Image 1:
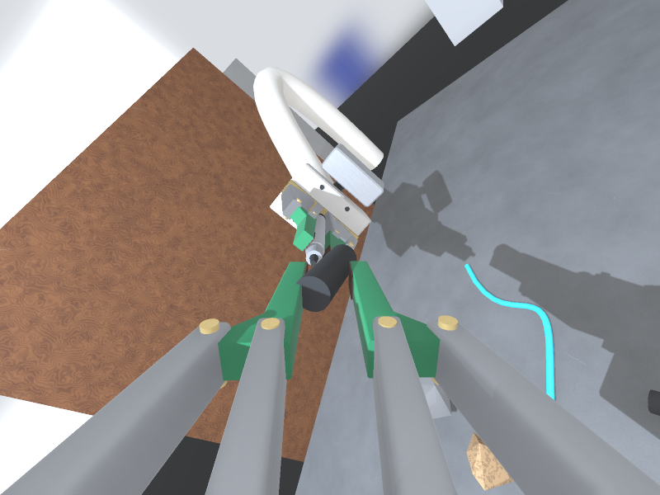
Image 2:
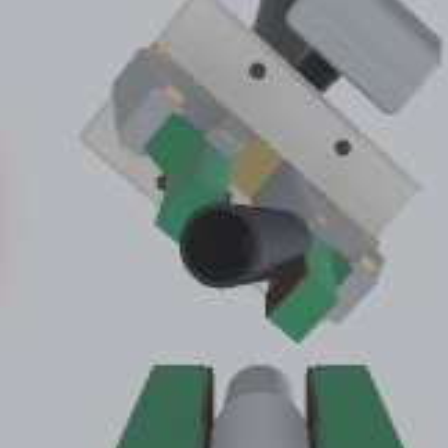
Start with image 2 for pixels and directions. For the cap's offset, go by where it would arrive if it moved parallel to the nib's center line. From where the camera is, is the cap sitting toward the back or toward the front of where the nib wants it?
front
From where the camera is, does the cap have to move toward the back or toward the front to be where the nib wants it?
back
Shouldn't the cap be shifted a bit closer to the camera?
No
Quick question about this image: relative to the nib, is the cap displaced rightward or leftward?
It's displaced leftward.
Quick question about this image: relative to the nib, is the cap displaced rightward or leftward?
It's displaced leftward.
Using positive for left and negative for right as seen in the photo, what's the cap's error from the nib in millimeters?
+7.6 mm
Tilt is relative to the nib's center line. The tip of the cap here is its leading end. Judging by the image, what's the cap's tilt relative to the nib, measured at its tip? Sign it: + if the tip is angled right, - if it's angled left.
-15°
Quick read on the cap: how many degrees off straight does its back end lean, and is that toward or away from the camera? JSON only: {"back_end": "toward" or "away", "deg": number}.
{"back_end": "away", "deg": 11}
